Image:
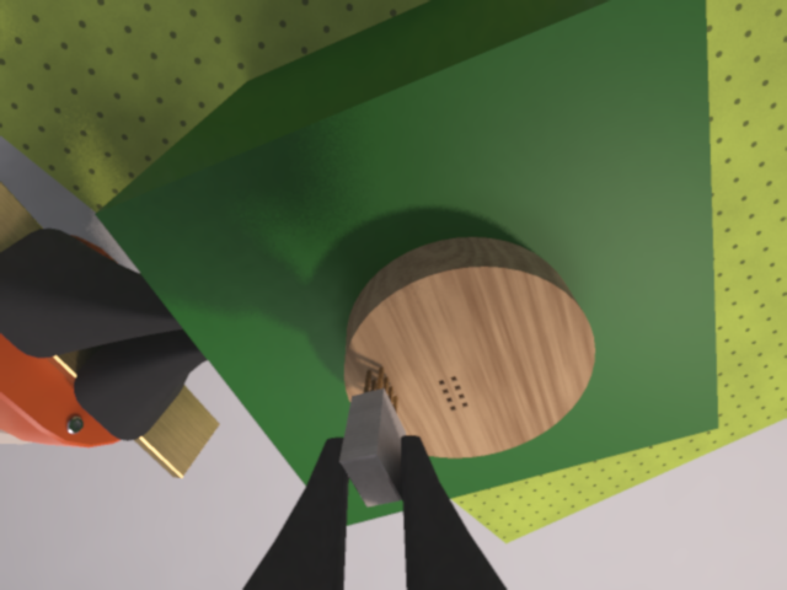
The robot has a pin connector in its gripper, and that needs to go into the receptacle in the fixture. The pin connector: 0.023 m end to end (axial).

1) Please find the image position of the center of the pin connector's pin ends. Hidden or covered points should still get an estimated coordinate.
(382,384)
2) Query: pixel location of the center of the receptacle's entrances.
(453,394)
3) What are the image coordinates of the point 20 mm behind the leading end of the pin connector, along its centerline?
(372,468)
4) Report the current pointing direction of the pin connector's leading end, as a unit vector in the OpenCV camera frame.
[0.06, -0.52, 0.85]
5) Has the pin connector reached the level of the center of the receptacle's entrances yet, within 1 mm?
Yes
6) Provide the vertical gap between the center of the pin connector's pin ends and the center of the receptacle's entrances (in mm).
0.5 mm
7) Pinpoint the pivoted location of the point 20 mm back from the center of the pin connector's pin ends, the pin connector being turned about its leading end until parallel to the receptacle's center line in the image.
(385,471)
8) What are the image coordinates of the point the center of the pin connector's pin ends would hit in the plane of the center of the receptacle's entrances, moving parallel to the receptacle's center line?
(382,382)
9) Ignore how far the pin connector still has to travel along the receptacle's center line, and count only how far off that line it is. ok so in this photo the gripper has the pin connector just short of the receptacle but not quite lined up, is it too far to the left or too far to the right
too far to the left
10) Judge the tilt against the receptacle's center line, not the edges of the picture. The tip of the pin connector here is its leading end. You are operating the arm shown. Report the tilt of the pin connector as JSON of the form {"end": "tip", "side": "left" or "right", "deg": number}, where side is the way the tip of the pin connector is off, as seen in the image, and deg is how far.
{"end": "tip", "side": "right", "deg": 5}
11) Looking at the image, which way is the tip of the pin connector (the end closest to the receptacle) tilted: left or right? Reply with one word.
right
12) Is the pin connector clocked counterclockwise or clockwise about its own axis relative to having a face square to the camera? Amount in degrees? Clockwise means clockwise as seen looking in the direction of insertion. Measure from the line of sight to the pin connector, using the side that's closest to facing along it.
Counterclockwise, 26°
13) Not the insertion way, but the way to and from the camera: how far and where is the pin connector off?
5.0 mm too close to the camera
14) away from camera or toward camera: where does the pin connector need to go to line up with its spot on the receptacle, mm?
away from camera, 5.0 mm
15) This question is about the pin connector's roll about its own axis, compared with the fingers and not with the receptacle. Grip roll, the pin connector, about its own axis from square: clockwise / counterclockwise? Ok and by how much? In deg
Counterclockwise, 20°
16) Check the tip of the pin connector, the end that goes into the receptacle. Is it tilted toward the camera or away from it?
Away from it
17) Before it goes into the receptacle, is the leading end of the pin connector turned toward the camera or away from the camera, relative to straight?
away
